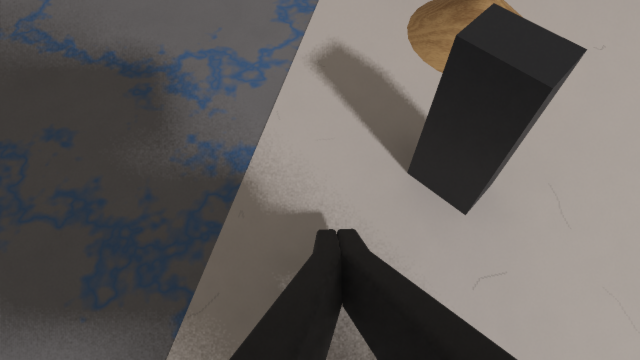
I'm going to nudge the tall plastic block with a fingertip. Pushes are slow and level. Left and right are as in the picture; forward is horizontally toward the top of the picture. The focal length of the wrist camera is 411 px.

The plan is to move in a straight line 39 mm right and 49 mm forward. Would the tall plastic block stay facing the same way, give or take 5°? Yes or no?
No

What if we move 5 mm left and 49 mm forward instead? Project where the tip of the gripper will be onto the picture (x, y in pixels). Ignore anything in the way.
(324, 149)

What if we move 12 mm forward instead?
(336, 226)
